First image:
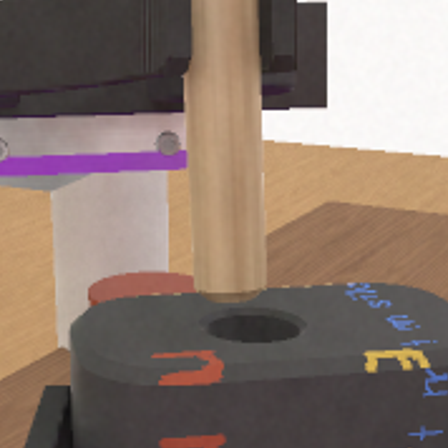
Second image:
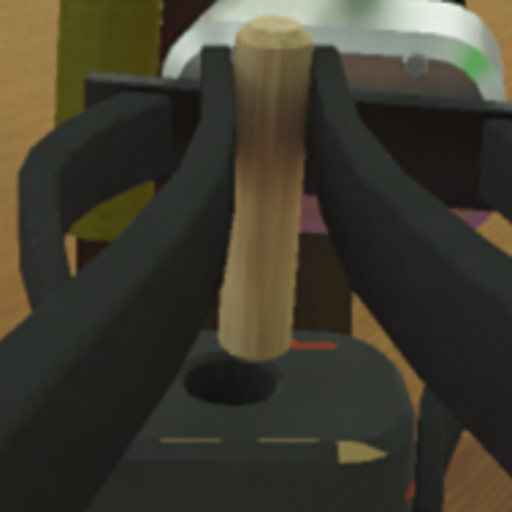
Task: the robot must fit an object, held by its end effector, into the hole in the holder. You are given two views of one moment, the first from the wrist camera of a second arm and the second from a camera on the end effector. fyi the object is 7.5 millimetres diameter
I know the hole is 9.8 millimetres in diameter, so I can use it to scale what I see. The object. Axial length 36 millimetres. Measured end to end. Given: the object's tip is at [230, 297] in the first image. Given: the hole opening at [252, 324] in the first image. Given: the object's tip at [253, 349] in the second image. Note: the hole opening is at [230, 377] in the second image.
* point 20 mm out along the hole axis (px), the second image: [233, 193]
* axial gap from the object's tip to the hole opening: 3.1 mm
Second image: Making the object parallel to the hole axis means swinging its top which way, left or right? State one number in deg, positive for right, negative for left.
-2
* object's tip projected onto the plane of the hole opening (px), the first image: [230, 325]
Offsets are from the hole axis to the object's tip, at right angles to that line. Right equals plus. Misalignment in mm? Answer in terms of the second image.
2.4 mm
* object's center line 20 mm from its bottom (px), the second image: [265, 172]
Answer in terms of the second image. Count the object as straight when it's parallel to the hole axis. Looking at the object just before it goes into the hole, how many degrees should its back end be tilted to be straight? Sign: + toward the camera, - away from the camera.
-6°
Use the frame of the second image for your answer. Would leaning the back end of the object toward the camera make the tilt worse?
Yes
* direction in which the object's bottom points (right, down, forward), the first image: [0.06, 0.96, 0.26]
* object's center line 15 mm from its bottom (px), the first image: [224, 149]
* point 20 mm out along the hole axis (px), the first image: [258, 130]
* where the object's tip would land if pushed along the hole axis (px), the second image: [253, 377]
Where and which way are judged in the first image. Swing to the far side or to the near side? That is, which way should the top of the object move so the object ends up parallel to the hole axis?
near side
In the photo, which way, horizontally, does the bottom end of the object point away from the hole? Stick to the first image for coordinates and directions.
Right
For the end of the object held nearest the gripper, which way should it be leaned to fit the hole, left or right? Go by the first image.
right
